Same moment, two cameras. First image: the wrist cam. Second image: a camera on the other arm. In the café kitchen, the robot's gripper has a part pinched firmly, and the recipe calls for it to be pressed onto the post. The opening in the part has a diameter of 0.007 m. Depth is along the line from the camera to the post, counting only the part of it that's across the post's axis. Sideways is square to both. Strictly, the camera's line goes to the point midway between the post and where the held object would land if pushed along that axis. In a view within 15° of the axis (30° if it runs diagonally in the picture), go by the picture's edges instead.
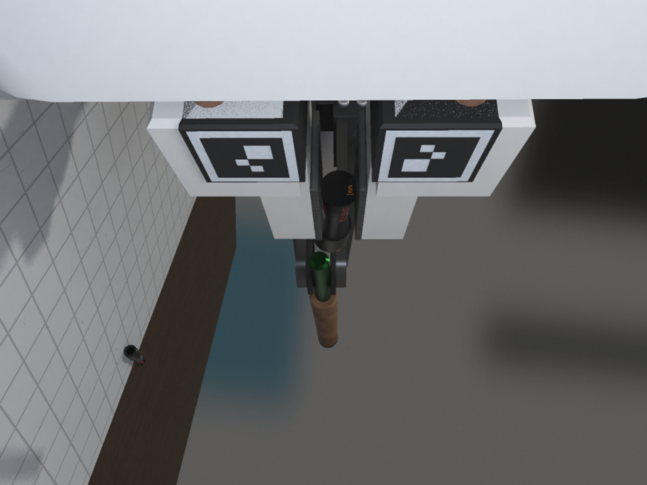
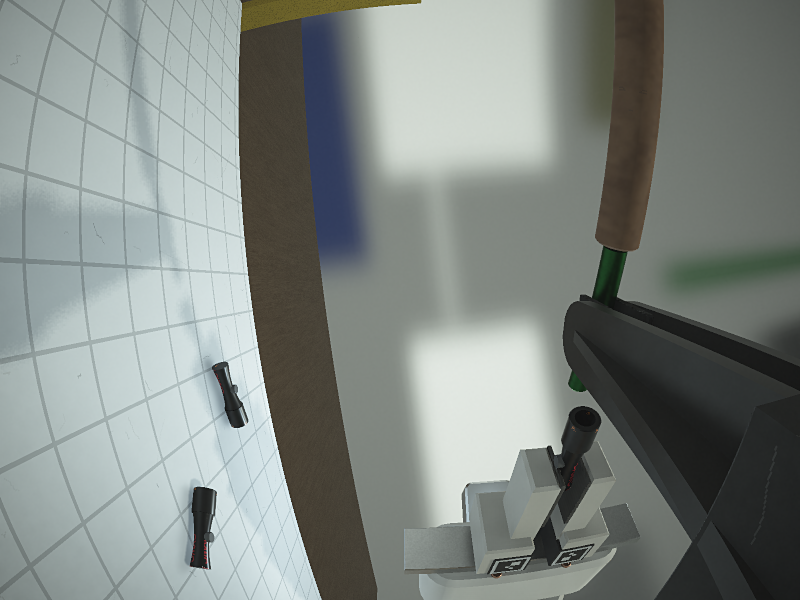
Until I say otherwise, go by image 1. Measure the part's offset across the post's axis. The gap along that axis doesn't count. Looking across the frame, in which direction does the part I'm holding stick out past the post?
To the right.
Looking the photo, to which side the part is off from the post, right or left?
Right
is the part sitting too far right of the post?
yes
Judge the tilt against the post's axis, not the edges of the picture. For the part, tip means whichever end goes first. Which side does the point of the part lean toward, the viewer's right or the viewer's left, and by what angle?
The viewer's left, 4°
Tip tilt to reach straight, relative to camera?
3° toward the camera.
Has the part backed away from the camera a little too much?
Yes
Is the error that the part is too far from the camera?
Yes
